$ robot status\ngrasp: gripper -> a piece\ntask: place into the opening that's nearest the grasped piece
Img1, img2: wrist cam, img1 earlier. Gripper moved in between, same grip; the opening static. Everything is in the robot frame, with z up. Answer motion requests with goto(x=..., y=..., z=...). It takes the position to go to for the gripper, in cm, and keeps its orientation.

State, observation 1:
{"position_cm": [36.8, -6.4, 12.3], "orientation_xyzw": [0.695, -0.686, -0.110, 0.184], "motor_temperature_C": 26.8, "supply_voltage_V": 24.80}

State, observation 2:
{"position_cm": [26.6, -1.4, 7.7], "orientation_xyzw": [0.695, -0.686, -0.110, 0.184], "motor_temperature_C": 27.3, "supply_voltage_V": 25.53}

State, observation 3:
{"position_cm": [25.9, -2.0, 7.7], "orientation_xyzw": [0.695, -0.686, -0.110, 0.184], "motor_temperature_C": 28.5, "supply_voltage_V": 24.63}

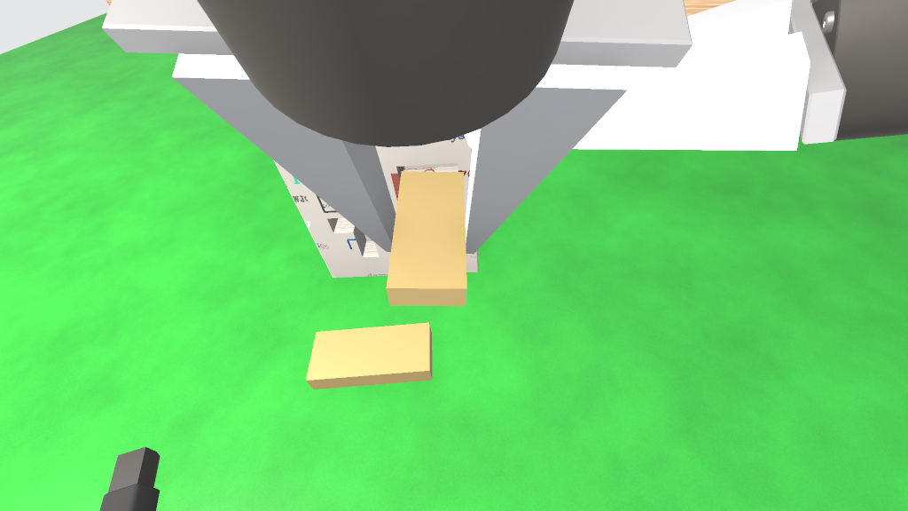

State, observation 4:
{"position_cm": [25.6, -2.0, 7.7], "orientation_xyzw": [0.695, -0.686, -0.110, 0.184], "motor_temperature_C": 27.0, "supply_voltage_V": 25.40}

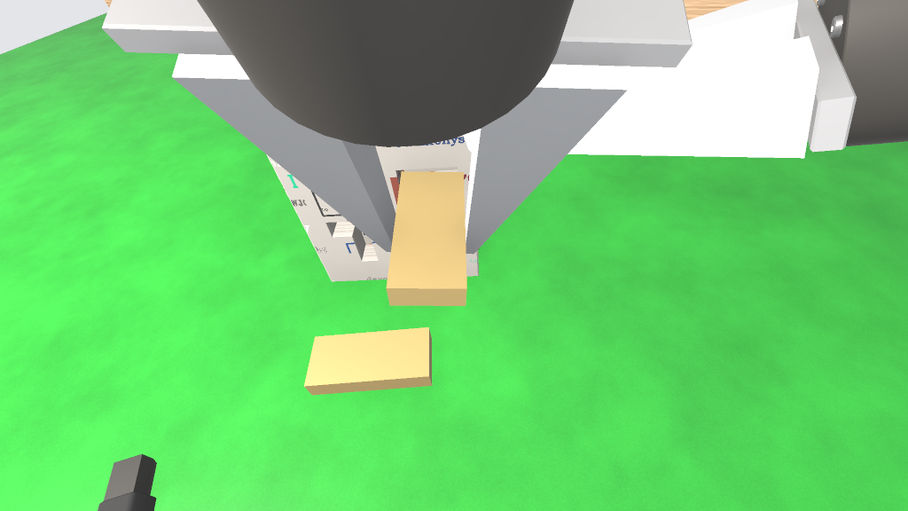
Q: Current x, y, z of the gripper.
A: [25.6, -2.0, 7.7]
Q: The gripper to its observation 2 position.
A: goto(x=26.6, y=-1.4, z=7.7)
